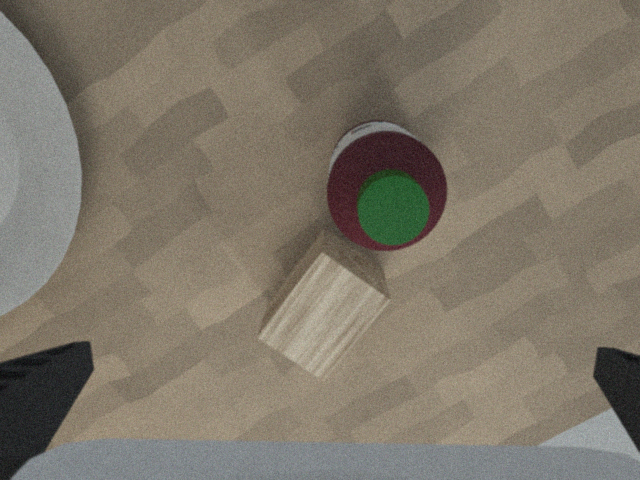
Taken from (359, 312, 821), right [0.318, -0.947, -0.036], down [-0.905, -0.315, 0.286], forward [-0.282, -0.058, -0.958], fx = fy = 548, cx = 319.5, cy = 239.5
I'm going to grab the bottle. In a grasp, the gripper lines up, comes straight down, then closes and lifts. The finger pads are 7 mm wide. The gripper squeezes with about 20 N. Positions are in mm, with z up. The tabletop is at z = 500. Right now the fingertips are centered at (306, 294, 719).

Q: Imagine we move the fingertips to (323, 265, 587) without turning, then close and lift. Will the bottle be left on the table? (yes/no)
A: no
